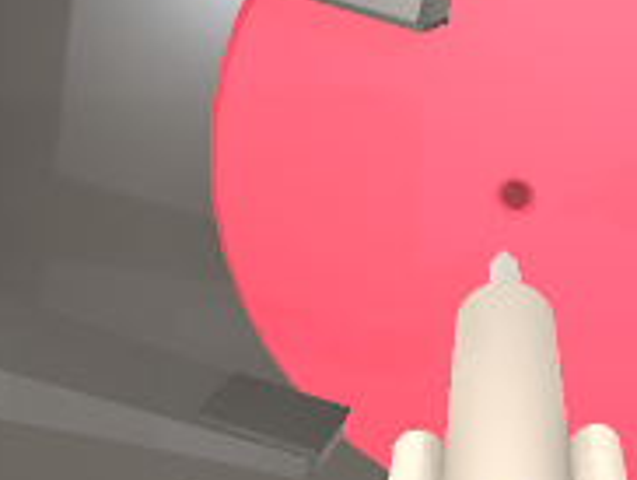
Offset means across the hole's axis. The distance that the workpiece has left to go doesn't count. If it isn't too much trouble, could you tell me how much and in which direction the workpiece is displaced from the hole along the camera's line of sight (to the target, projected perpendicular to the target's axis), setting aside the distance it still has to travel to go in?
2.9 mm away from the camera
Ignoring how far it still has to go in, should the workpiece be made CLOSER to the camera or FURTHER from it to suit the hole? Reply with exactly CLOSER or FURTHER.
CLOSER
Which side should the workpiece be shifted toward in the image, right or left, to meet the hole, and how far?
Left, 1.1 mm
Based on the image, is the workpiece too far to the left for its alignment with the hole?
No
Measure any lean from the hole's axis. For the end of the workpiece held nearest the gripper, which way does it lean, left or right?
right
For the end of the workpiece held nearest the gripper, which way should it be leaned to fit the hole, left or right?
left
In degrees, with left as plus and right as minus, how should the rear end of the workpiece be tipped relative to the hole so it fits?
+7°
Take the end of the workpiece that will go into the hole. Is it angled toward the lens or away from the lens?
Away from the lens
